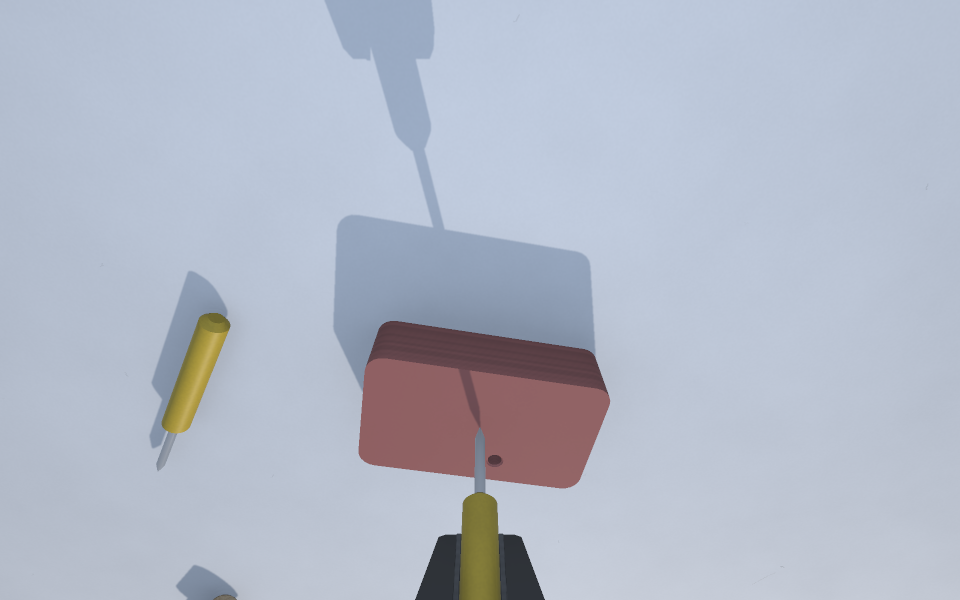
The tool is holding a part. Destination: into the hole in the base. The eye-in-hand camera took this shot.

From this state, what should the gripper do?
Shift the part 4.3 mm right and 13.8 mm away from the camera. Then slide it straight in.
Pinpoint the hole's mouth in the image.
[494, 461]
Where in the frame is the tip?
[480, 428]
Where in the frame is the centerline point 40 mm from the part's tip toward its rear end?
[480, 556]
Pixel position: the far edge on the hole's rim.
[494, 465]
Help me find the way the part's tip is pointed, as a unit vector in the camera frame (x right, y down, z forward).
[0.00, -0.48, 0.88]
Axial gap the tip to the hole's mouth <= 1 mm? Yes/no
Yes
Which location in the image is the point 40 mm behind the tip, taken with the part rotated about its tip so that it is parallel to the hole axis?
[480, 556]
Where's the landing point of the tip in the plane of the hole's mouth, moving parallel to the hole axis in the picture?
[480, 427]
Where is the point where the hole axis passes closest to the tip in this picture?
[494, 461]
